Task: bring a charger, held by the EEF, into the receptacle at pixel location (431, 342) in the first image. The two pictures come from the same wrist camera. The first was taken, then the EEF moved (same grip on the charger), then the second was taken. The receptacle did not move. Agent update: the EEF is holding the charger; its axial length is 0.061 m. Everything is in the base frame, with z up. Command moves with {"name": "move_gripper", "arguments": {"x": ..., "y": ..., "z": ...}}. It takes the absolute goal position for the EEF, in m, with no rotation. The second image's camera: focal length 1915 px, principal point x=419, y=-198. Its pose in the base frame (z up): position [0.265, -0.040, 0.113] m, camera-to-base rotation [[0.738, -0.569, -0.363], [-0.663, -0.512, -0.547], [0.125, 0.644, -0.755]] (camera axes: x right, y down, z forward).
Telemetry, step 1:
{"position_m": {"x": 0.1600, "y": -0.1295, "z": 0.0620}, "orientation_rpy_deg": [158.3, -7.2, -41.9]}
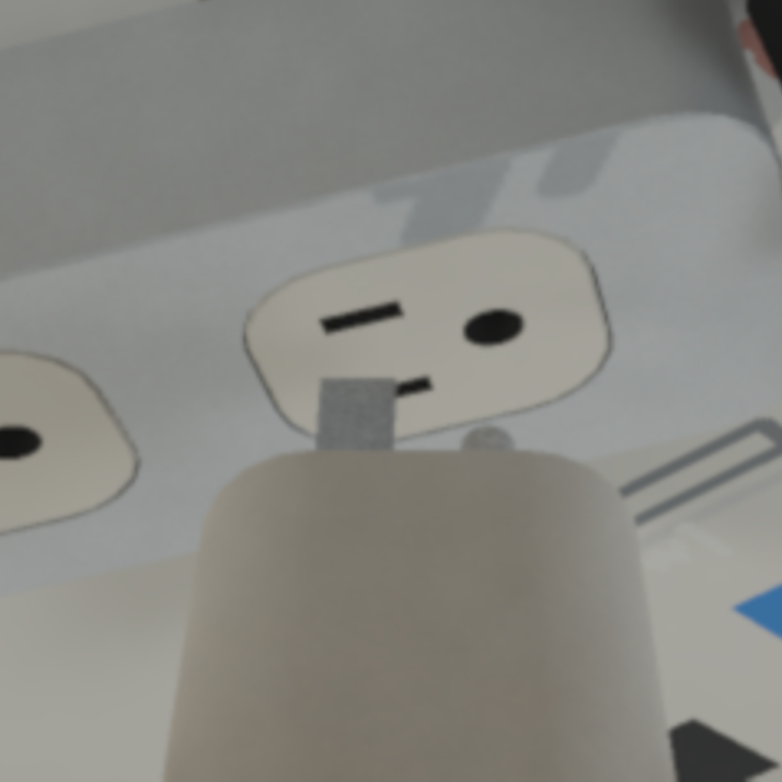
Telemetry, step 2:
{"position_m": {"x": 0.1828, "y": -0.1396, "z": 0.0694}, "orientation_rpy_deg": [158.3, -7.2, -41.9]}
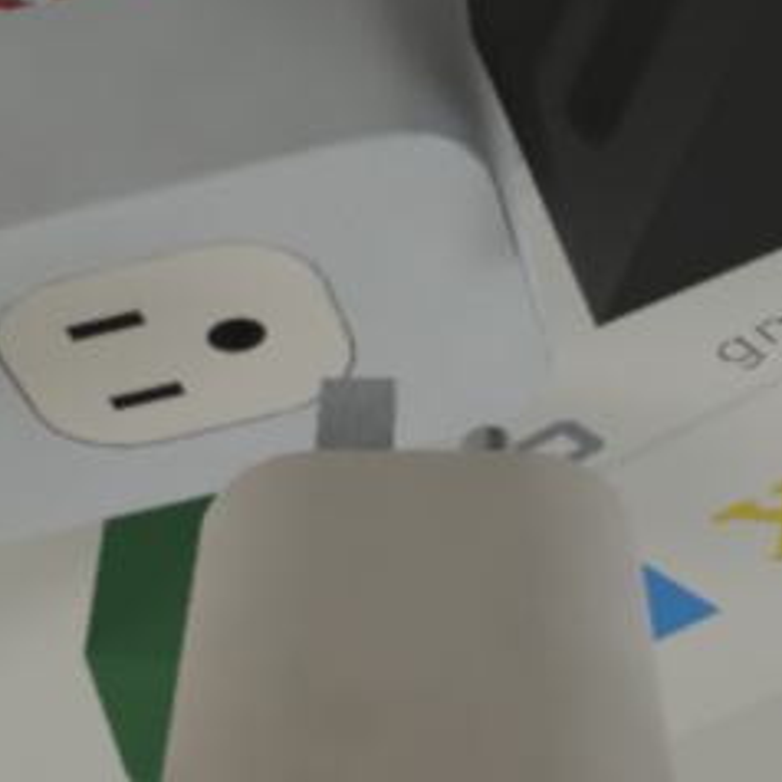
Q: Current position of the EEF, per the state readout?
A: {"x": 0.1828, "y": -0.1396, "z": 0.0694}

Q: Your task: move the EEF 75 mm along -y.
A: {"name": "move_gripper", "arguments": {"x": 0.1828, "y": -0.2146, "z": 0.0694}}

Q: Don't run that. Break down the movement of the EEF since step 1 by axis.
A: {"x": 0.0228, "y": -0.0101, "z": 0.0074}
